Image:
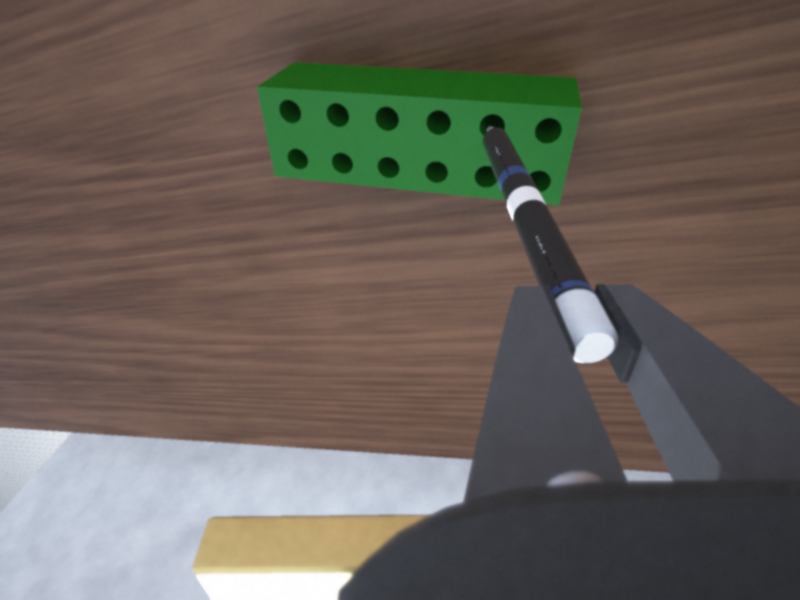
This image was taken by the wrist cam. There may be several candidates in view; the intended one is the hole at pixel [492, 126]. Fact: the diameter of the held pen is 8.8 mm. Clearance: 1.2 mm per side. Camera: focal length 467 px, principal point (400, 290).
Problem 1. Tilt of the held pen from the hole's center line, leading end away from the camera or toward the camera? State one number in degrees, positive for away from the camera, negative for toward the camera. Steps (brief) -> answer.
Leading end at (489, 127)
50 mm back along its center line: (515, 183)
If it were straight, that would be at (473, 191)
The difference has a component of 13.4 px toward the camera
At about 3.25 px/mm, that's 13.4 / 3.25 = 4.1 mm
Its rear end leans asin(4.1 / 50) = 5° that way, so its leading end points away from the camera
Answer: +5
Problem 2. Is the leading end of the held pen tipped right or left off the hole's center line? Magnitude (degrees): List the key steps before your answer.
Leading end at (489, 127)
50 mm back along its center line: (515, 183)
If it were straight, that would be at (473, 191)
The difference has a component of 39.0 px right
At about 3.56 px/mm, that's 39.0 / 3.56 = 11.0 mm
Its rear end leans asin(11.0 / 50) = 13° that way, so its leading end points left
Answer: left, 13°
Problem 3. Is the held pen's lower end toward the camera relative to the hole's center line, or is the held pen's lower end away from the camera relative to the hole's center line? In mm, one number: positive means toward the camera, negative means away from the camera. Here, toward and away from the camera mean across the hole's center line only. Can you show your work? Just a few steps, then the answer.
Leading end at (489, 127), hole at (492, 126)
Gap along the axis ≈ 34.6 mm
Pushed straight in, it lands at (496, 97)
Its miss has a component of 30.0 px toward the camera
Scale that way ≈ 2.38 px/mm
Offset = 30.0 / 2.38 = 12.6 mm
Answer: +12.6
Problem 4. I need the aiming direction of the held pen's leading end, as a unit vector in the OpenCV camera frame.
[0.00, -0.60, 0.80]
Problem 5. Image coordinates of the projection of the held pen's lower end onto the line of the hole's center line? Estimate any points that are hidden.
(484, 159)
